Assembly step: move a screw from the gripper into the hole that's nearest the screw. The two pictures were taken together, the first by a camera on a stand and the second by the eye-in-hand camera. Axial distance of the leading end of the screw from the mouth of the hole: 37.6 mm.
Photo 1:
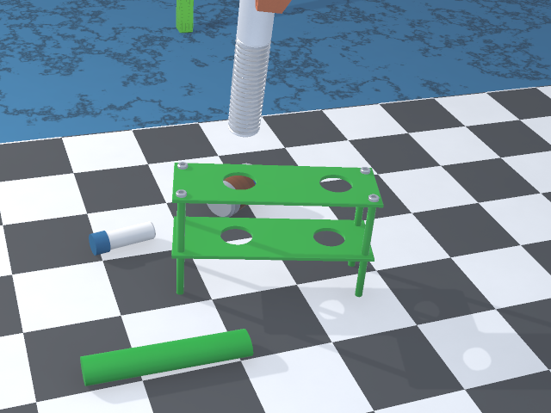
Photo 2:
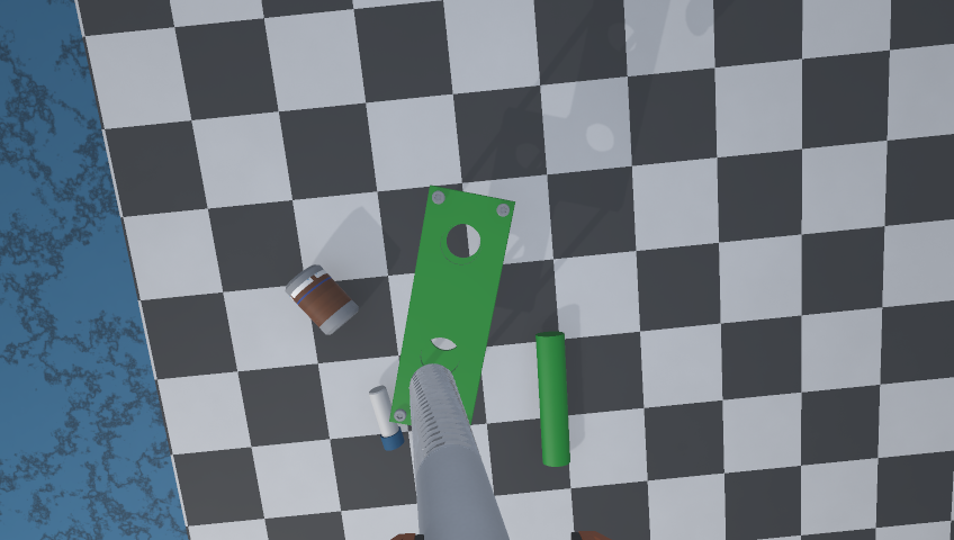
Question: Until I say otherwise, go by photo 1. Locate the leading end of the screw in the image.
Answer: [243, 127]

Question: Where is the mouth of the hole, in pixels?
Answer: [239, 180]

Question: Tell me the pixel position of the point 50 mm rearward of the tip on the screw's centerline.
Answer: [251, 58]

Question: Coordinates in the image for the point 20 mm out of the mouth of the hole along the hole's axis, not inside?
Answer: [241, 153]

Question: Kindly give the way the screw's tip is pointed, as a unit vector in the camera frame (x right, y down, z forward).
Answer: [-0.11, 0.72, 0.69]

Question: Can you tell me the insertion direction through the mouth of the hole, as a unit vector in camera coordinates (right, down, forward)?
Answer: [-0.07, 0.84, 0.54]

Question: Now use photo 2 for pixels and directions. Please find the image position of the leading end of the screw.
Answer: [431, 384]

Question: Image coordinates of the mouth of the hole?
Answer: [440, 356]

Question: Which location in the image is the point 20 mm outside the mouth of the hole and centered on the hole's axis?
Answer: [436, 370]

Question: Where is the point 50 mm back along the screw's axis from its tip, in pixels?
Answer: [444, 448]

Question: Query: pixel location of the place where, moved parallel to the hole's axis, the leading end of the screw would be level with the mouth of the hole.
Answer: [439, 355]

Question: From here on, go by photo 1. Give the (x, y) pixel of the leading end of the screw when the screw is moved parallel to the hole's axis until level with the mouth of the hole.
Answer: [240, 180]

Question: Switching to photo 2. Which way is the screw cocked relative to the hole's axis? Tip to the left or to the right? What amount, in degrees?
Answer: left, 11°

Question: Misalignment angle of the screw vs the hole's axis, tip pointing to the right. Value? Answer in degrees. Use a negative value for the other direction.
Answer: -11
